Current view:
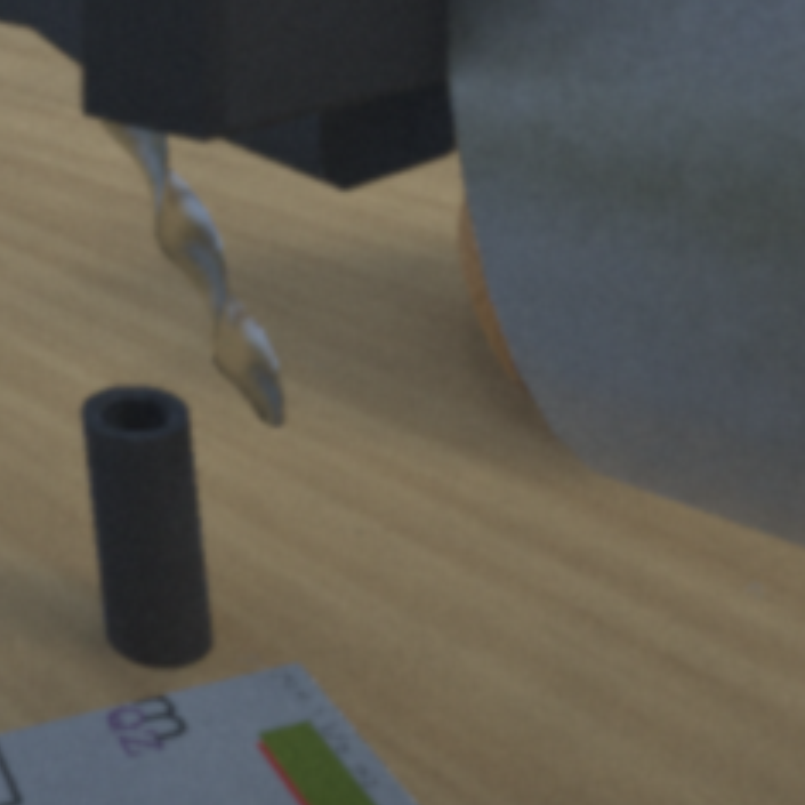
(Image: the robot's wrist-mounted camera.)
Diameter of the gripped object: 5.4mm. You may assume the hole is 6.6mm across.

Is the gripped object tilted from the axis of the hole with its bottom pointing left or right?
Right

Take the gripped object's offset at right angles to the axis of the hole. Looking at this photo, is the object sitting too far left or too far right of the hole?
It's sitting too far right.

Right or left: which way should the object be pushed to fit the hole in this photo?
It should be pushed to the left.

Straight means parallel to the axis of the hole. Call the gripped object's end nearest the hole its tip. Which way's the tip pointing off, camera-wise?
Away from the camera.

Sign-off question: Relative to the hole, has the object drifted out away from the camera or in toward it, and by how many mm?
In toward the camera, 3.4 mm

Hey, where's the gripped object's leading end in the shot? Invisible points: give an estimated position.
(267, 409)

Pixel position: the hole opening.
(134, 410)

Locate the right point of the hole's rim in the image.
(170, 411)

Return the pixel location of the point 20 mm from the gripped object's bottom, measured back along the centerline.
(183, 230)

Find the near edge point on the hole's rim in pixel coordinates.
(134, 429)

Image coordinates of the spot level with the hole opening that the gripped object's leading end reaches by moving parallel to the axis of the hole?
(269, 433)

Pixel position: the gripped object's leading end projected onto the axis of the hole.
(132, 388)

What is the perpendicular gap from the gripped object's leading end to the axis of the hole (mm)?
12.4

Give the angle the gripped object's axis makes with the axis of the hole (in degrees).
21
